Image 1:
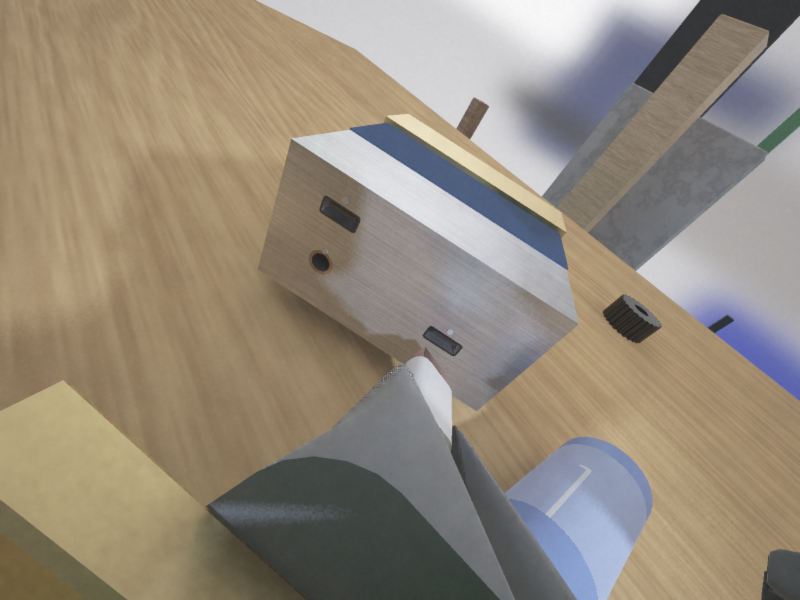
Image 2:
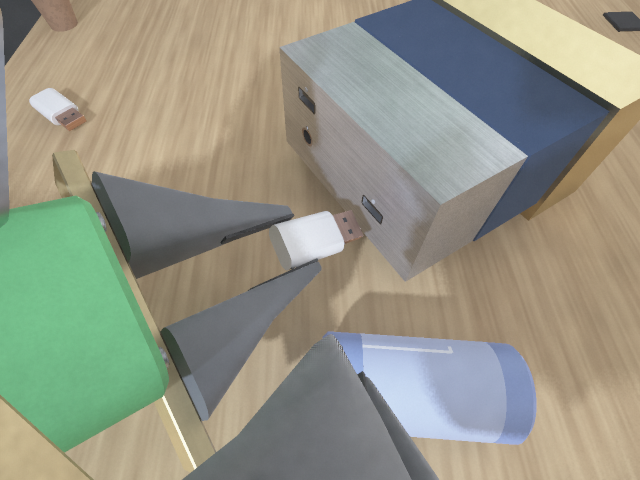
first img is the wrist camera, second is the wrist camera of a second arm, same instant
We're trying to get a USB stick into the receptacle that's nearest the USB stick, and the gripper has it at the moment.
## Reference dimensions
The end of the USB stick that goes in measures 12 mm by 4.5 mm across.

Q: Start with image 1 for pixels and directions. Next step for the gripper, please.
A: Tilt the USB stick's tail end 6 deg to the left and 18 deg further from the camera, pivoting on its tip. Turn it 21 deg anticlockwise, as seen from its tail end. Shift the USB stick 1.2 mm to the right and 4.5 mm nearer to the camera. Then slide it straight in.
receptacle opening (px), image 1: (442, 341)
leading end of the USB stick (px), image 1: (430, 363)
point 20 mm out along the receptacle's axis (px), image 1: (428, 380)
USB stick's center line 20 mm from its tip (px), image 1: (426, 393)
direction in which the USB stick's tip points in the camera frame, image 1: [0.15, -0.24, 0.96]
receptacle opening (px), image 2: (372, 209)
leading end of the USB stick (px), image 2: (355, 224)
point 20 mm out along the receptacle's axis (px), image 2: (331, 230)
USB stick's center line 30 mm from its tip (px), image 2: (295, 242)
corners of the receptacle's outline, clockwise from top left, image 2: (363, 195), (382, 216), (380, 223), (362, 203)
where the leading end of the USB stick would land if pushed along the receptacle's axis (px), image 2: (370, 216)
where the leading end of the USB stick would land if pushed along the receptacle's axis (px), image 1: (435, 349)
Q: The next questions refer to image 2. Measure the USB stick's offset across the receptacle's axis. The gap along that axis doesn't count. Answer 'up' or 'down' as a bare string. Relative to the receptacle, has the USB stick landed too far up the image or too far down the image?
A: down
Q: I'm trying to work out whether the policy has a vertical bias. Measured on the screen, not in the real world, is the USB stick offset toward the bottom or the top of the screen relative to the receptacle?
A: Bottom
